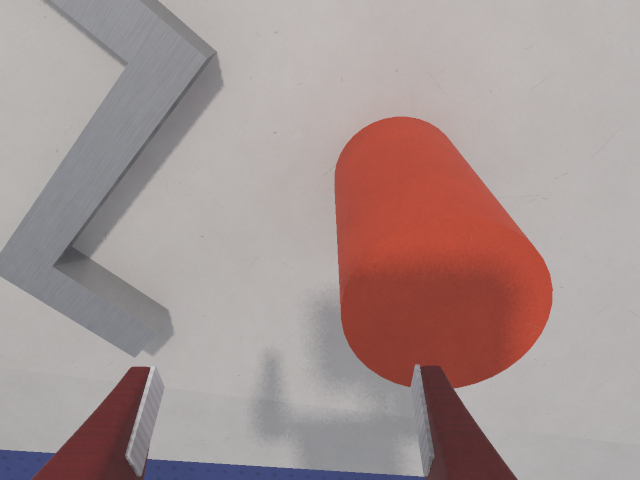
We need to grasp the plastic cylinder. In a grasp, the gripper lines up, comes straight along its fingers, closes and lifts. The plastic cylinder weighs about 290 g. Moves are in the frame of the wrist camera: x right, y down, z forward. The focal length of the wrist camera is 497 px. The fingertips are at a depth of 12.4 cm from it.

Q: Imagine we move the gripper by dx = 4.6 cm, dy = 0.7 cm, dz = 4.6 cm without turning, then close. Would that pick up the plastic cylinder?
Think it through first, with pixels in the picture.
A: Open fingertips: (338, 358) and (523, 358)
Their height above the table: 9.7 cm
Way in: clear.
The fingers overlap it by 1.3 cm from their tips.
They meet a corner or a slope.
That's too steep for friction to hold.
Answer: No.

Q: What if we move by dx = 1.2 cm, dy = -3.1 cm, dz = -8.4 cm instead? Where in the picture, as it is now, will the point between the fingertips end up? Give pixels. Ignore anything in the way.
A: (358, 276)

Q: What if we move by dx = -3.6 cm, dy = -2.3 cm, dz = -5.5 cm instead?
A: (1, 319)
